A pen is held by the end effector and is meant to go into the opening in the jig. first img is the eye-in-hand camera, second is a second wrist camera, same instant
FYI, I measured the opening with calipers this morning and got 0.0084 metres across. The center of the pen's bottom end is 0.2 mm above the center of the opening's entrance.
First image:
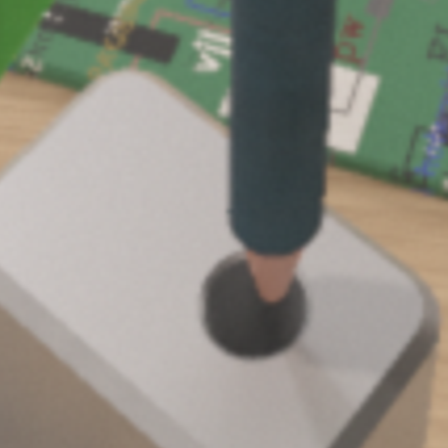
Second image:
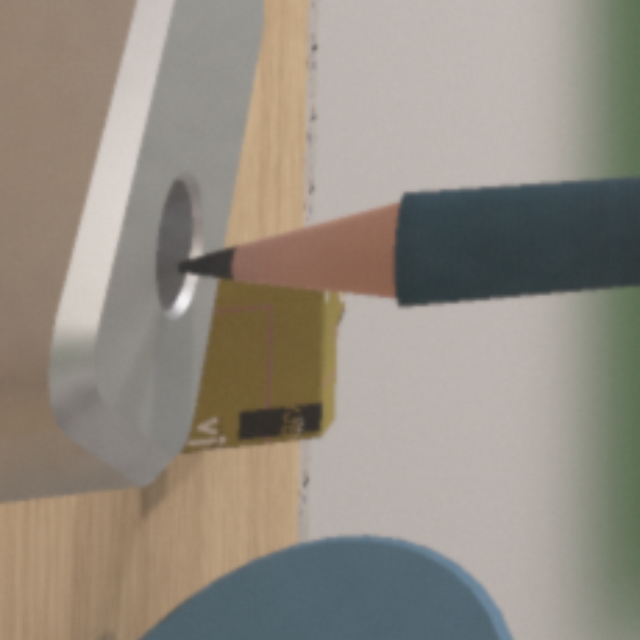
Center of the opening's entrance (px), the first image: [256, 303]
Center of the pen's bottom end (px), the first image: [271, 311]
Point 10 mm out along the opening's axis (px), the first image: [258, 230]
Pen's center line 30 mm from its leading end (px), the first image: [281, 77]
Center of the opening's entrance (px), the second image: [181, 243]
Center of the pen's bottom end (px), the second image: [180, 267]
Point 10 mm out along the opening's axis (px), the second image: [344, 231]
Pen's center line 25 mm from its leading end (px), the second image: [573, 235]
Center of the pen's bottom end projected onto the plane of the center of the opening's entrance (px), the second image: [177, 267]
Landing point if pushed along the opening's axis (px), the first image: [271, 312]
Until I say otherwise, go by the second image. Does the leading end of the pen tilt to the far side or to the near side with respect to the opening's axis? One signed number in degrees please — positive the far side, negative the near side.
0
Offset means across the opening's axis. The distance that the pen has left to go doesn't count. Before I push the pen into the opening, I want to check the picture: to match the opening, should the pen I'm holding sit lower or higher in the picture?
higher
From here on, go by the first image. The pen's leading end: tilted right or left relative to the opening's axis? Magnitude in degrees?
0 degrees
